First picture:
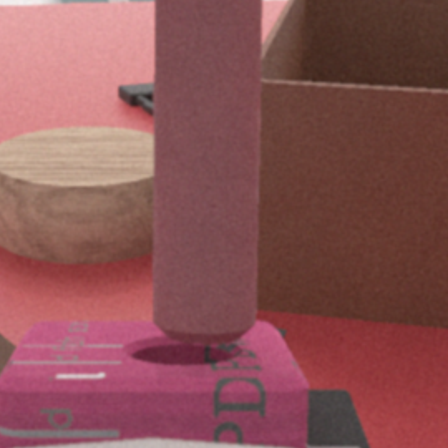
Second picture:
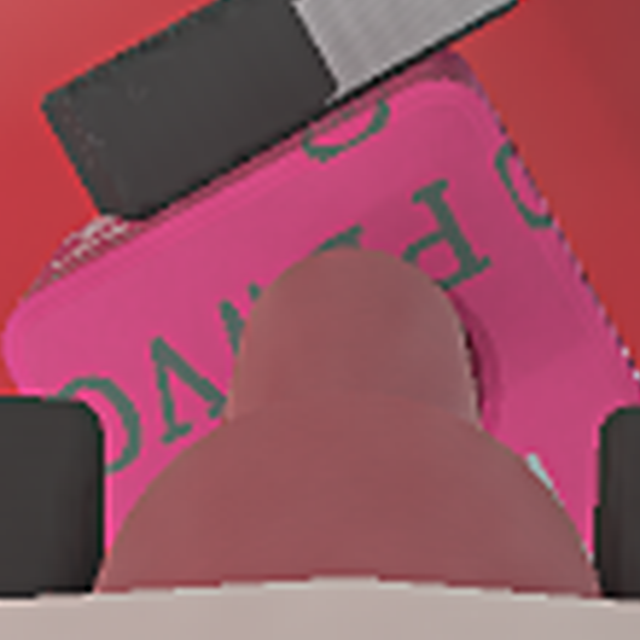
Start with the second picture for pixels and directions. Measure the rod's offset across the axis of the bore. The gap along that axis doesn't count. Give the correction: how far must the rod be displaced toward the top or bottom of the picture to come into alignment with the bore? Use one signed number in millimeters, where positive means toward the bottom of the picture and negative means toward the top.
+2.4 mm
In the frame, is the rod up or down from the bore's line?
It's up from the line in the frame.
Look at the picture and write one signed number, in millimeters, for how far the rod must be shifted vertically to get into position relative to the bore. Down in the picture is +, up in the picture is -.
+2.4 mm
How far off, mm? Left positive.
1.0 mm
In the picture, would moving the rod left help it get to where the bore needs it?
No
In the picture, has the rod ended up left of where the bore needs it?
Yes
